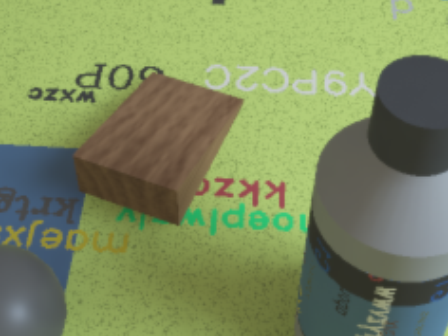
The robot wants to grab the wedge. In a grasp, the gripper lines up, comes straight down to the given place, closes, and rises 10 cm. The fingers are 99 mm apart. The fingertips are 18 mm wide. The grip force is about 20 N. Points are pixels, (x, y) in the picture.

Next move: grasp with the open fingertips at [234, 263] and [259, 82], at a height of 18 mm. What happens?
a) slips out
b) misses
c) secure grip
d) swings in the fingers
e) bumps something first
b
